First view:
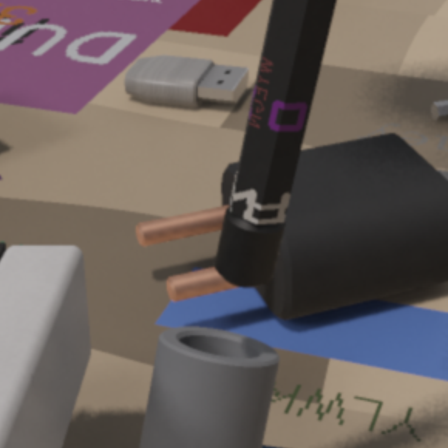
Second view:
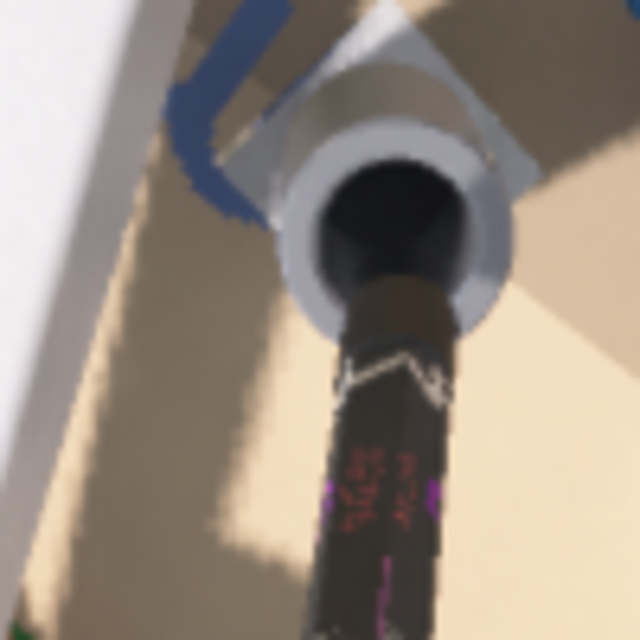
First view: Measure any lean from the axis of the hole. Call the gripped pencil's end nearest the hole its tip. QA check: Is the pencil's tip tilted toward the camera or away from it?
The tip is tilted 18° away from the camera.
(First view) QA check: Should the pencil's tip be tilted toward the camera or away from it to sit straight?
The tip should be tilted 18° toward the camera.
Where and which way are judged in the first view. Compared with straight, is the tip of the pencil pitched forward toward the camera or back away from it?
The tip is pitched back away from the camera.
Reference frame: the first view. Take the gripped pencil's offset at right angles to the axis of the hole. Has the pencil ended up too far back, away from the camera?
No
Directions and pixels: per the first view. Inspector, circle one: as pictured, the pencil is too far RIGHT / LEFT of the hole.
Right
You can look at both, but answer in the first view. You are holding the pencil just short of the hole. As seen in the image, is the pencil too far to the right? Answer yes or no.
Yes
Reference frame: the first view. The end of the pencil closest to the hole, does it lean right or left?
It leans left.
